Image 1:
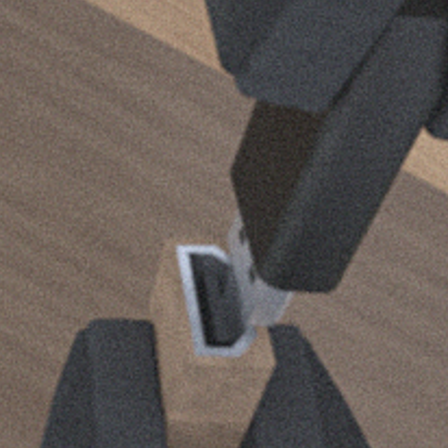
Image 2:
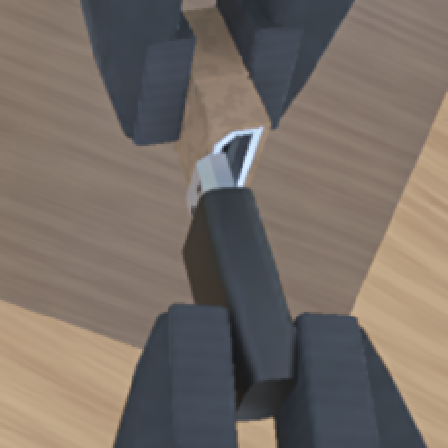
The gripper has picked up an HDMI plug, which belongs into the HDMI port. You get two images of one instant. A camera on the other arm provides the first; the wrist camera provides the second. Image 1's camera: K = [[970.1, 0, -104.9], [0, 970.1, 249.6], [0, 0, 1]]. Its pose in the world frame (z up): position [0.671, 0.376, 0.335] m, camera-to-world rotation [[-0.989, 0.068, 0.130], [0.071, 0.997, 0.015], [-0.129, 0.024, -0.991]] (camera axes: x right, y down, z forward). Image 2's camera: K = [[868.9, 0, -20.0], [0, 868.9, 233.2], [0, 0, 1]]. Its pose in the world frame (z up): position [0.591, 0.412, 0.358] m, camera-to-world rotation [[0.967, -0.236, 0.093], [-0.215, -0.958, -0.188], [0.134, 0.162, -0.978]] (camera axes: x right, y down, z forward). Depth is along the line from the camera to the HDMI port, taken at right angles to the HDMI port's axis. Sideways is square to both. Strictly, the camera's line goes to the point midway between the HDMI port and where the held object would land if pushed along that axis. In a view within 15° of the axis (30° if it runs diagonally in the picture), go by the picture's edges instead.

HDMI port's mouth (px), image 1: (217, 298)
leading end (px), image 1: (255, 282)
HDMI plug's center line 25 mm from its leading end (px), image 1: (330, 112)
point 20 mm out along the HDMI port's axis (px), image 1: (258, 174)
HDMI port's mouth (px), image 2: (230, 163)
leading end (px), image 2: (203, 178)
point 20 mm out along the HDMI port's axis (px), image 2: (269, 259)
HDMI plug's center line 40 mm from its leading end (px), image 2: (262, 396)
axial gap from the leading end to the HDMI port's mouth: 0.8 mm
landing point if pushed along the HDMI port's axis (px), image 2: (202, 175)
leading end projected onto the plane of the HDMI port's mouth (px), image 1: (253, 286)
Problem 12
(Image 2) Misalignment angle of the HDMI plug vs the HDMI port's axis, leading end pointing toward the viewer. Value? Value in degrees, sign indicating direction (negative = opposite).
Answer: 0
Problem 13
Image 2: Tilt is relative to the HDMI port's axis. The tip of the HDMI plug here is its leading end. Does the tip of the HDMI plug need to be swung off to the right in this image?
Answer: No.
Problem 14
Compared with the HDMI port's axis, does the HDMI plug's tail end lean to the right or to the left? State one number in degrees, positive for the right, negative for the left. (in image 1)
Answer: 3
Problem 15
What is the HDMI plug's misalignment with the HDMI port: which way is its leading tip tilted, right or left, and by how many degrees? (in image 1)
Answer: Left, 3 degrees
